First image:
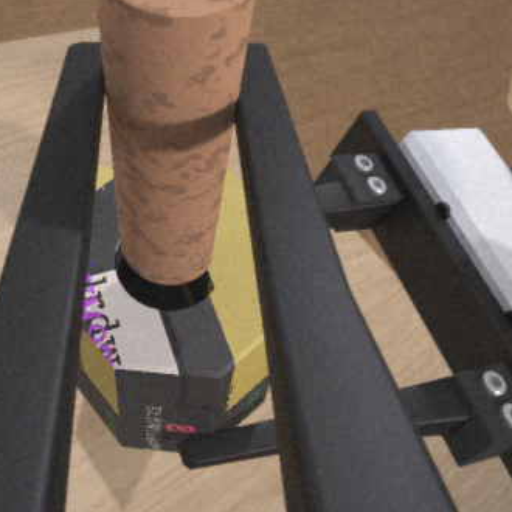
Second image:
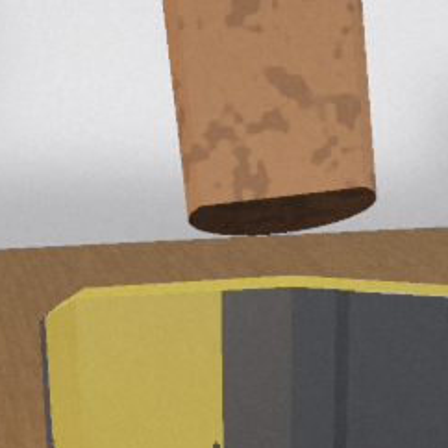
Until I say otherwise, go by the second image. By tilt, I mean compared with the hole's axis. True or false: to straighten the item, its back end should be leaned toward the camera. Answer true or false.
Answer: true
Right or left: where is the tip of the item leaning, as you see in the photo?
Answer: right
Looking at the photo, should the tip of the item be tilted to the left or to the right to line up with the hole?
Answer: To the left.
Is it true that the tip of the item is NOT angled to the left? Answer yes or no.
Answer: yes
